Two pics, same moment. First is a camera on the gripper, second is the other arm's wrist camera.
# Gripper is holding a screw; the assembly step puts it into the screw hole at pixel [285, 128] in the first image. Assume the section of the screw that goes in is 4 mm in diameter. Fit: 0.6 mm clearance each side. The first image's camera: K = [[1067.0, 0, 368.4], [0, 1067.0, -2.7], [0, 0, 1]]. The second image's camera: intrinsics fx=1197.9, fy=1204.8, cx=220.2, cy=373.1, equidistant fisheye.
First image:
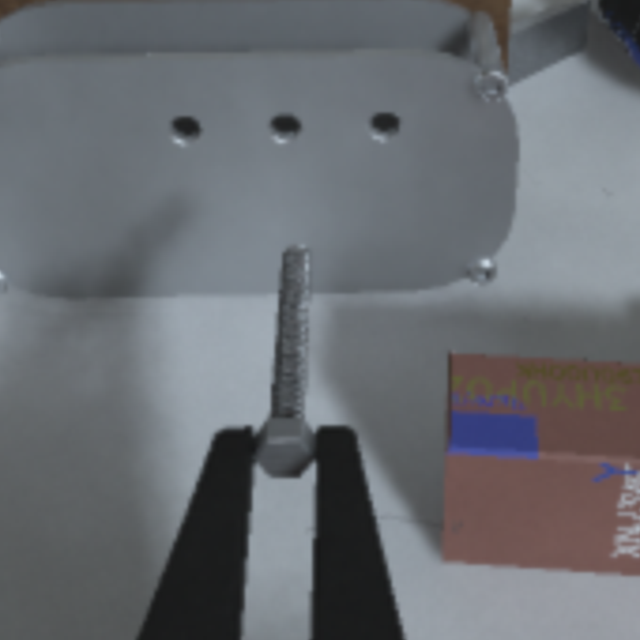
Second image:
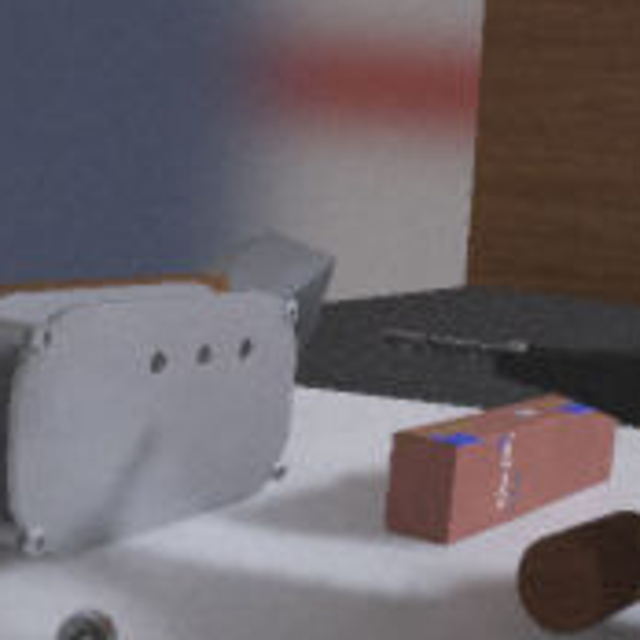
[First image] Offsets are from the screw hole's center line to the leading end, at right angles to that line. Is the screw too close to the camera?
Yes.

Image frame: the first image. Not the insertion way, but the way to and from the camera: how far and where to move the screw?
10 mm farther from the camera

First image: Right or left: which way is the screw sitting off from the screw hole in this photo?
right
